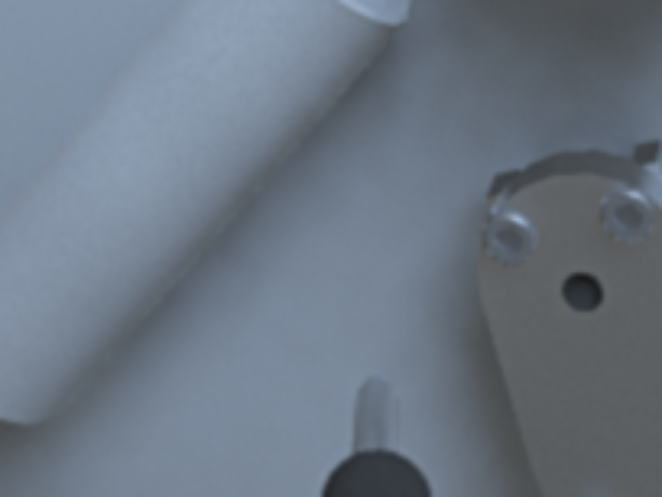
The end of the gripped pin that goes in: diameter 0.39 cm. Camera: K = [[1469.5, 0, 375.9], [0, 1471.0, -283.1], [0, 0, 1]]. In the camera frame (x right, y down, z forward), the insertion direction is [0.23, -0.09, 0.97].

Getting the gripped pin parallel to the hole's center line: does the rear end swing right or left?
left

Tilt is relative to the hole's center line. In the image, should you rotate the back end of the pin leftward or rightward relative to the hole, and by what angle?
Leftward, 11°

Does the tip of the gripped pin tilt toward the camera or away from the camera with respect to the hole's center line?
away

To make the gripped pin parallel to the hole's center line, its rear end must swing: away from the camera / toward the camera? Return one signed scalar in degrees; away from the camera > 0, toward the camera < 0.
9

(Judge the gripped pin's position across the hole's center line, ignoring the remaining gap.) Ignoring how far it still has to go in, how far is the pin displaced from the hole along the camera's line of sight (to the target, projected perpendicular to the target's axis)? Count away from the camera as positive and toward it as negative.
-2.6 mm

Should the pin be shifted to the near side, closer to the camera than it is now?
No
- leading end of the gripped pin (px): (376, 373)
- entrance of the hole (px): (582, 292)
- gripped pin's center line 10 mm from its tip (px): (376, 426)
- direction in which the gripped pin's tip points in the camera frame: [0.00, 0.00, 1.00]
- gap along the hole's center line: 0.0339 m
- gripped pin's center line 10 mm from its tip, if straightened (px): (349, 435)
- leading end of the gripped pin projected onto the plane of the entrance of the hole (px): (444, 216)
